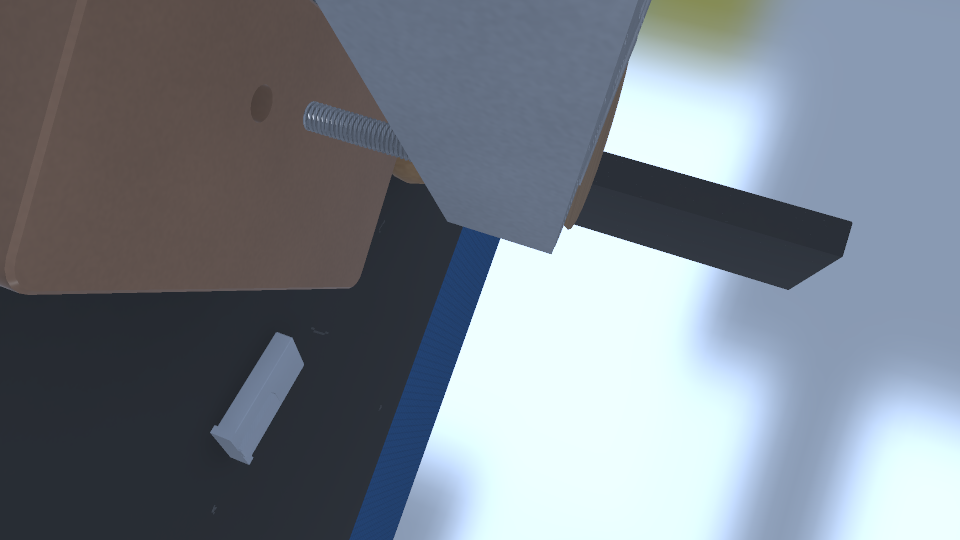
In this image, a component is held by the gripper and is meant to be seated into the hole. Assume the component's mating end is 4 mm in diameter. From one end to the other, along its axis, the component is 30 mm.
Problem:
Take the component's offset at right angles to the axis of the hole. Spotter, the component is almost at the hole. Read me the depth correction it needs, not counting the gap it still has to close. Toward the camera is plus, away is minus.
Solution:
-0.8 mm
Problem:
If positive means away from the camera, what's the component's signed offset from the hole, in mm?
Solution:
-0.8 mm
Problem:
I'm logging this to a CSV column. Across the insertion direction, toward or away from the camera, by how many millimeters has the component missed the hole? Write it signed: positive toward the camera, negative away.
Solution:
0.8
